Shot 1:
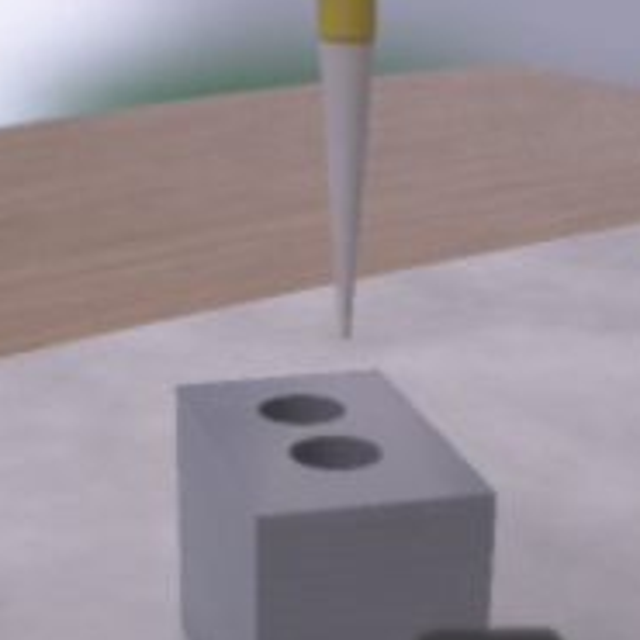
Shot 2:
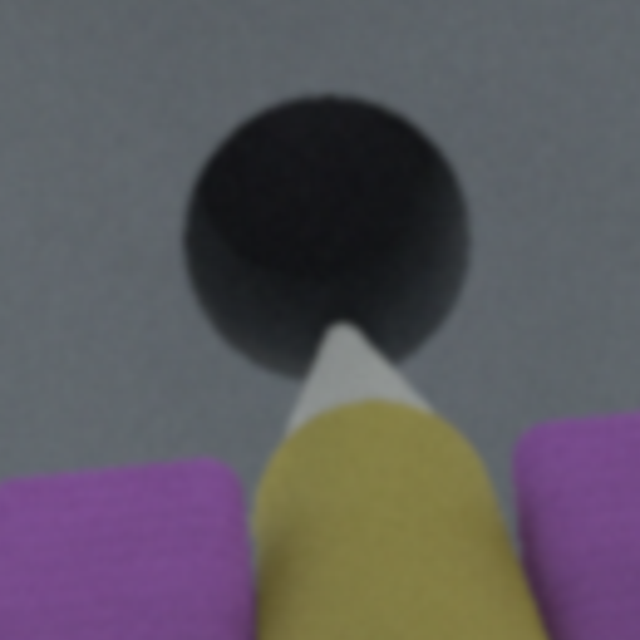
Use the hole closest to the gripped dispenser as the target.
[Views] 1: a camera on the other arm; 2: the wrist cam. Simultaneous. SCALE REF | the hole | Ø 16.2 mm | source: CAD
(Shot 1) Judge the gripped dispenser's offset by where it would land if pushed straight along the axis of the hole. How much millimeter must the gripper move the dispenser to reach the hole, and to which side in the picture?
1 mm to the left
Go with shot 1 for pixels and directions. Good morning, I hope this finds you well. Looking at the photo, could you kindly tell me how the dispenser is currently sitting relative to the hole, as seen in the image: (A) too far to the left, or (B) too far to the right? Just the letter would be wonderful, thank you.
B
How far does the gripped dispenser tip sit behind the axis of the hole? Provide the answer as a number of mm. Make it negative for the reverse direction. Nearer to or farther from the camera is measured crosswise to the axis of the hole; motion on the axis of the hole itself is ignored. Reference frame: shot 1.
-3
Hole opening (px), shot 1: (335, 452)
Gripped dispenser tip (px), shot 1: (344, 336)
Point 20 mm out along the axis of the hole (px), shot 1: (337, 340)
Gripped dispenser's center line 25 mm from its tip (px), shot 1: (346, 189)
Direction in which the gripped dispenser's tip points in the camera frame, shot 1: [0.02, 0.90, 0.44]
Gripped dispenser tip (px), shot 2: (343, 342)
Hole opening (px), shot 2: (327, 240)
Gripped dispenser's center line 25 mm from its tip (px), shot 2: (356, 418)
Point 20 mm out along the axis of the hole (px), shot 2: (335, 283)
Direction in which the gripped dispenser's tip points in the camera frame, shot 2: [-0.01, -0.22, 0.97]
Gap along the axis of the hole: 22 mm
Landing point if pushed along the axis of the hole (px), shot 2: (333, 290)
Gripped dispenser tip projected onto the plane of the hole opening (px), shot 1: (342, 458)
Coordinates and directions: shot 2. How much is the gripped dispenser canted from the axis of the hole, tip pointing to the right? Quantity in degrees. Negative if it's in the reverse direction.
0
